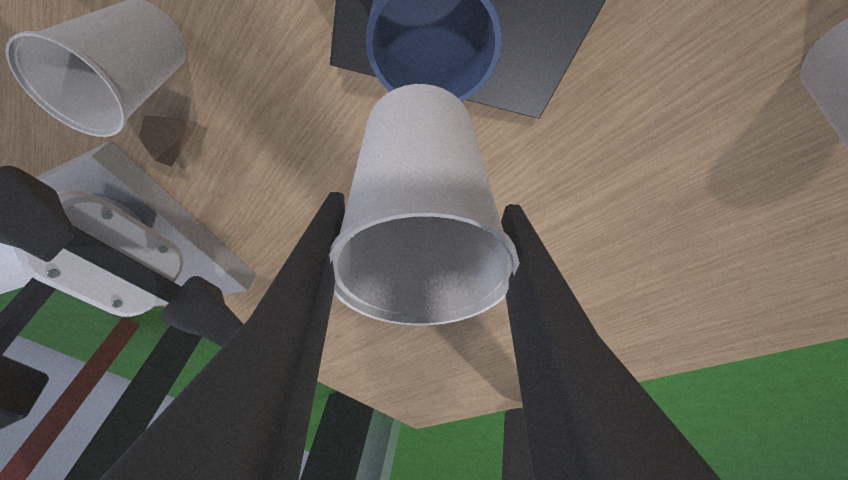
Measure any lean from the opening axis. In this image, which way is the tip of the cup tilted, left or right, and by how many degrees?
Left, 2 degrees
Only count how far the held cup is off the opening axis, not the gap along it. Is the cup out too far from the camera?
Yes
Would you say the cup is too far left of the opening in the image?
Yes
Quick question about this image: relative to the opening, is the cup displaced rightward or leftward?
It's displaced leftward.
